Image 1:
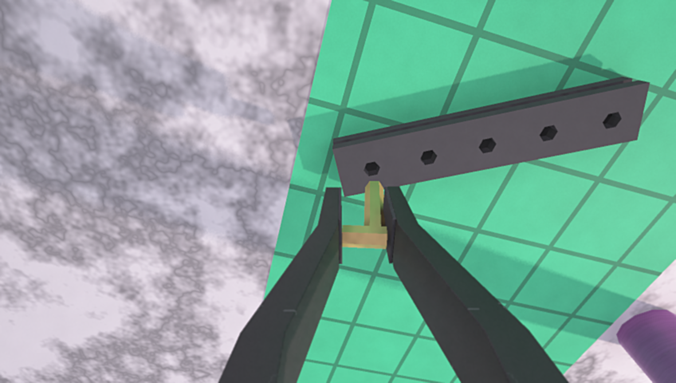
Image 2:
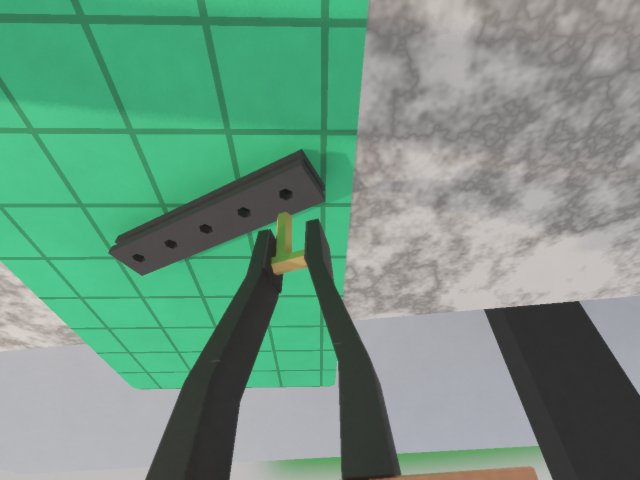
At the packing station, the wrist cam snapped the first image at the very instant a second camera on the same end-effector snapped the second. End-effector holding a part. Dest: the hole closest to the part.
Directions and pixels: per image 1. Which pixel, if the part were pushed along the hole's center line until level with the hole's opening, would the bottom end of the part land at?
(370, 169)

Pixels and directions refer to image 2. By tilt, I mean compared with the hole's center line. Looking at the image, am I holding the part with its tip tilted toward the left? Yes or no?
Yes

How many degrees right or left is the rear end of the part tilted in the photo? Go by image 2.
2.4° right.

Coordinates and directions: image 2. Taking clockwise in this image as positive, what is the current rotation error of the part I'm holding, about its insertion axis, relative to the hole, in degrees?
+11.9°

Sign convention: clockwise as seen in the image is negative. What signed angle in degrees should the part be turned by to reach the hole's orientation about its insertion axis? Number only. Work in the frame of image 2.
11.9

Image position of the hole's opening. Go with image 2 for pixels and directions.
(285, 194)

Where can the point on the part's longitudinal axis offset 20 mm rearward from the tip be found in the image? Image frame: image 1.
(374, 212)

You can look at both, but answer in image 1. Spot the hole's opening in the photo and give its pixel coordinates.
(371, 169)

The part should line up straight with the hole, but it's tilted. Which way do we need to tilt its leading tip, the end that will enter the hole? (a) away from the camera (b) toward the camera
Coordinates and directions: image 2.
b

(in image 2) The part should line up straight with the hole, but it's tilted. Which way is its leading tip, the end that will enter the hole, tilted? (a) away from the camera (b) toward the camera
a

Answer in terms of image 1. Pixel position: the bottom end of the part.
(374, 187)

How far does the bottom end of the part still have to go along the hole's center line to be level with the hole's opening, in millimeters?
20 mm

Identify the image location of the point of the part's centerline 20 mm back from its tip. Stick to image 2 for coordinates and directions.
(283, 241)

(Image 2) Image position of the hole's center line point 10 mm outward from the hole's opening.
(284, 205)

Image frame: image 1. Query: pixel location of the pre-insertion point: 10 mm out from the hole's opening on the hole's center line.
(373, 177)

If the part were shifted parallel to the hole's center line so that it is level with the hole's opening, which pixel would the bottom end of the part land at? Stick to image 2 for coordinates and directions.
(287, 194)

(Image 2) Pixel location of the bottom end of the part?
(284, 217)

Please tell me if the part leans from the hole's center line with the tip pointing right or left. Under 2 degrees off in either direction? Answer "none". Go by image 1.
right
